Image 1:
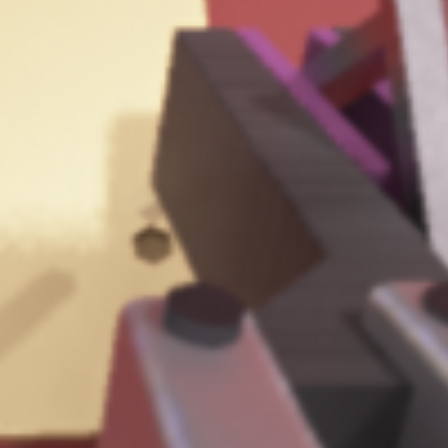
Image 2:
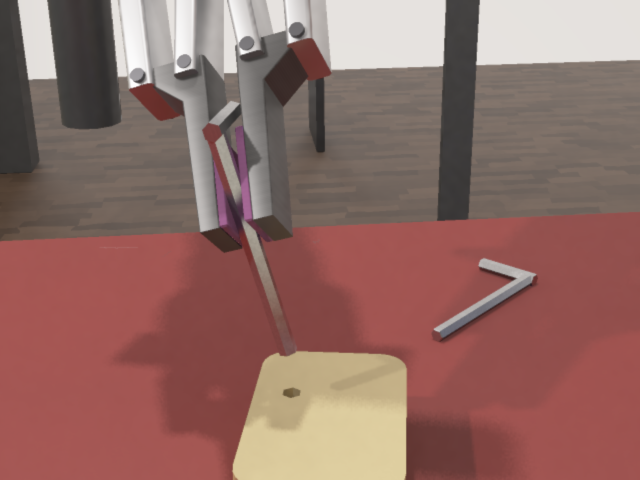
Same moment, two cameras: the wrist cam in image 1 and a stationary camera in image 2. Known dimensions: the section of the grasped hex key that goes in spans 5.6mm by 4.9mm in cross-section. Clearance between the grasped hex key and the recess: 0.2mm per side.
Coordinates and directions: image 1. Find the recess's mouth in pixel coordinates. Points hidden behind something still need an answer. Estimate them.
(152, 244)
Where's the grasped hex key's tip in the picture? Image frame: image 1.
(152, 203)
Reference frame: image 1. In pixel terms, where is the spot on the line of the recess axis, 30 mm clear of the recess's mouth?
(155, 198)
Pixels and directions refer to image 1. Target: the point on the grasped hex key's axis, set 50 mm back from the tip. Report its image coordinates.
(315, 92)
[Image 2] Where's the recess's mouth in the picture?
(291, 392)
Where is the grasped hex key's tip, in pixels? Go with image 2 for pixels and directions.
(288, 352)
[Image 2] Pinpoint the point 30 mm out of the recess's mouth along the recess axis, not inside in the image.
(289, 303)
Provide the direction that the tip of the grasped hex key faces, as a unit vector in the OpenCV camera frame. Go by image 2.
[0.28, 0.91, 0.31]
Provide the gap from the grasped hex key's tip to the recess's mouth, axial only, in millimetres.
15 mm
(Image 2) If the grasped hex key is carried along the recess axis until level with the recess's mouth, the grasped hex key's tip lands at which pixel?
(290, 397)
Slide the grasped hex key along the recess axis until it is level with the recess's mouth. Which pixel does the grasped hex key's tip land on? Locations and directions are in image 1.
(151, 226)
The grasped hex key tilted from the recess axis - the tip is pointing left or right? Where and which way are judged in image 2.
right
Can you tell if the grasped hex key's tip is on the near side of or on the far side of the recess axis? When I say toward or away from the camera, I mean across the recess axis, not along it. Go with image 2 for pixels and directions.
near side
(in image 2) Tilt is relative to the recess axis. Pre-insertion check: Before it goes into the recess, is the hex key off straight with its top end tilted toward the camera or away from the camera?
Its top end is tilted 3.9° away from the camera.
